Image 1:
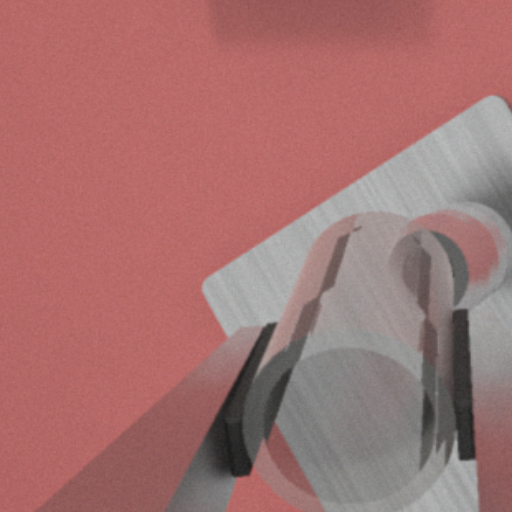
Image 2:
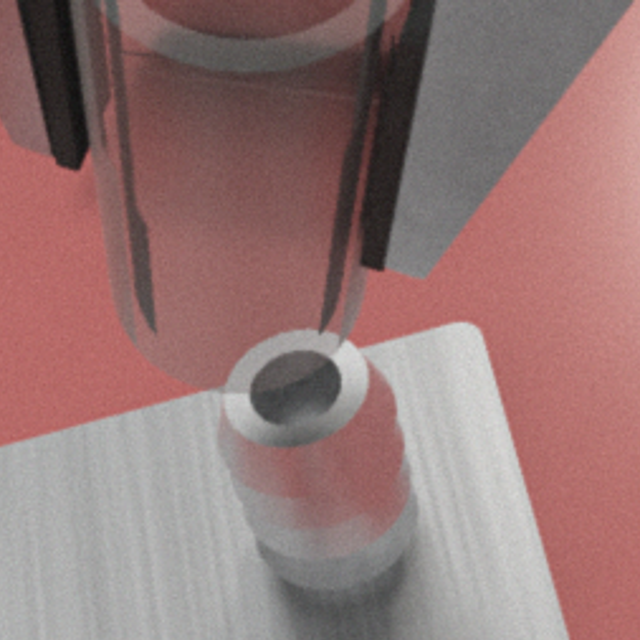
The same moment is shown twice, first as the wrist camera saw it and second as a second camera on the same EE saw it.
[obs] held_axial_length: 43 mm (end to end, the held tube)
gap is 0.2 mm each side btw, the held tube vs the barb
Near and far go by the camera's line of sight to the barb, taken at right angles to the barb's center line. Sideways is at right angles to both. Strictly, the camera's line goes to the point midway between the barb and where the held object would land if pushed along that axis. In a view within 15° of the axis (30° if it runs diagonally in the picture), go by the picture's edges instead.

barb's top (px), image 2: (295, 387)
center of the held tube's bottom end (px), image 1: (377, 283)

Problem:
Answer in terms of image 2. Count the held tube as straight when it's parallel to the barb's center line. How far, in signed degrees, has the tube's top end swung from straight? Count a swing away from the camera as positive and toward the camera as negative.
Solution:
-18°
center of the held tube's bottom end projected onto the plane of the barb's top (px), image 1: (410, 266)
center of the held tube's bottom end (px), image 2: (237, 275)

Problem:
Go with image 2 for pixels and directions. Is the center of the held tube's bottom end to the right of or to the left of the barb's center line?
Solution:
left

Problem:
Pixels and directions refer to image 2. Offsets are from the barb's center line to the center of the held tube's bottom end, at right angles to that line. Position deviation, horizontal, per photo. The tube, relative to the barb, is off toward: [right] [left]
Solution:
Left
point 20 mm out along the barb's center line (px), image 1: (378, 300)

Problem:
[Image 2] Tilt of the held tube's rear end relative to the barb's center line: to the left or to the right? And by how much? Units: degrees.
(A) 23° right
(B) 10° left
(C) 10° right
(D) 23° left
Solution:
C

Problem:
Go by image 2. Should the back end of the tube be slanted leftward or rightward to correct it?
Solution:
It should be slanted leftward.
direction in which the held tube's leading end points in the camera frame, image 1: [-0.03, -0.25, 0.97]
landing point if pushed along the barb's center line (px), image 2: (269, 375)
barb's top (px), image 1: (427, 272)
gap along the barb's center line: 13.1 mm

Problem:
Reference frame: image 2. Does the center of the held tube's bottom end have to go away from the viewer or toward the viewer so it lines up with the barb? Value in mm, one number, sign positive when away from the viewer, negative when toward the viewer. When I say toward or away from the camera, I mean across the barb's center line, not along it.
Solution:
-2.4
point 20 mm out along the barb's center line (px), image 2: (246, 228)
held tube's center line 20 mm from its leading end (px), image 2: (241, 137)

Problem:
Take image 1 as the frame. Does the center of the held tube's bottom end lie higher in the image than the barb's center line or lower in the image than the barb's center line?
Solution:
higher

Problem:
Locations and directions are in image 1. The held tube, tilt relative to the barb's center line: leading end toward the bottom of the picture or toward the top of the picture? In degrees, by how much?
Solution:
16° up
